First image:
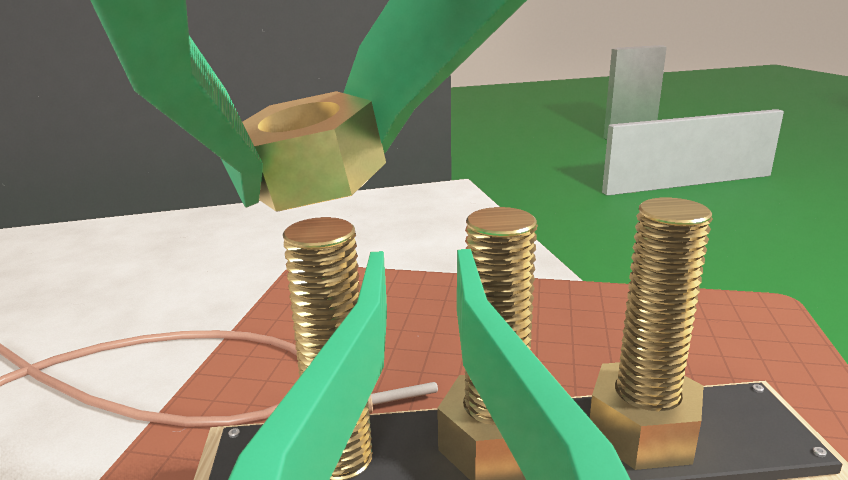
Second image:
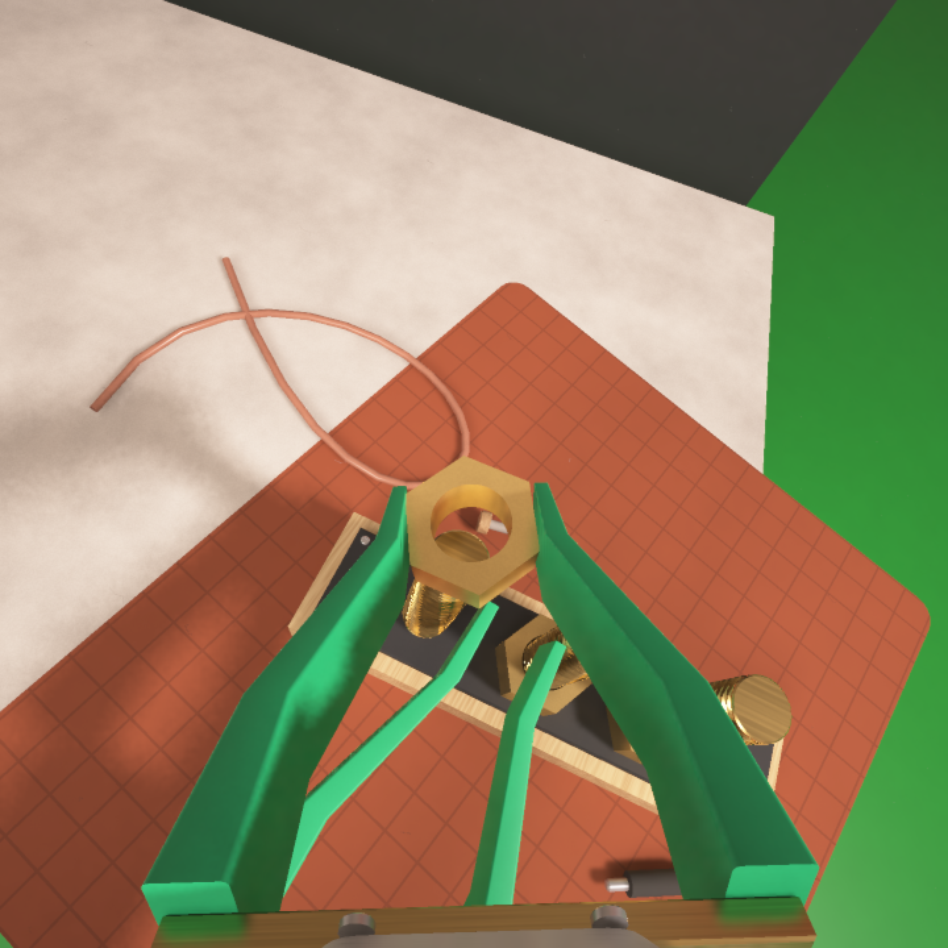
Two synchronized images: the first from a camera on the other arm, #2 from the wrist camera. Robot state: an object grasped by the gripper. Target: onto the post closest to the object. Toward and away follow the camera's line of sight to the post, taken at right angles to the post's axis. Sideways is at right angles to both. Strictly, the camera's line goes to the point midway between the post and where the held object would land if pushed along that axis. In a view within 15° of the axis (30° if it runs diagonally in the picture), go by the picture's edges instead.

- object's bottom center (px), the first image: (317, 178)
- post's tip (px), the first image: (318, 229)
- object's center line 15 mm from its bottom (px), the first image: (303, 133)
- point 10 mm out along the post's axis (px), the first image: (316, 200)
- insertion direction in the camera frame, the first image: [0.02, 0.92, 0.40]
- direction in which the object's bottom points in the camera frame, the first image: [0.18, 0.85, 0.49]
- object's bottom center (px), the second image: (471, 542)
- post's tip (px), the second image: (458, 560)
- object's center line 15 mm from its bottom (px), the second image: (471, 527)
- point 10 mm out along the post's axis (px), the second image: (463, 552)
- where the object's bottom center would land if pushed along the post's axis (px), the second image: (463, 556)
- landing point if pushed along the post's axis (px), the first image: (321, 226)

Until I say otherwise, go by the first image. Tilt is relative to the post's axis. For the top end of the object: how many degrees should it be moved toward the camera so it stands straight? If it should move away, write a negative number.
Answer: -5°

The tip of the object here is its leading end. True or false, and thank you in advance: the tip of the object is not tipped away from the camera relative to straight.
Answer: False

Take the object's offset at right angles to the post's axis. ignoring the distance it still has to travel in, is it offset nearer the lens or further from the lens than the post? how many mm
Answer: further from the lens, 2.0 mm

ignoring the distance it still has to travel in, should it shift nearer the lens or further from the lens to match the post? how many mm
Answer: nearer the lens, 2.0 mm

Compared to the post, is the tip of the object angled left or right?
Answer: Right.

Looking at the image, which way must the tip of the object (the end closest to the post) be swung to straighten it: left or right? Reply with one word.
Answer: left

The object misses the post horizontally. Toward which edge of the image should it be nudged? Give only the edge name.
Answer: left

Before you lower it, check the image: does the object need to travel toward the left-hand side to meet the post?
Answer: Yes

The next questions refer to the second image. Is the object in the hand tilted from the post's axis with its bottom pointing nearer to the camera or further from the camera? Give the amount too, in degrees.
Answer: 6 degrees further

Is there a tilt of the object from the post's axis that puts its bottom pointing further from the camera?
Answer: yes
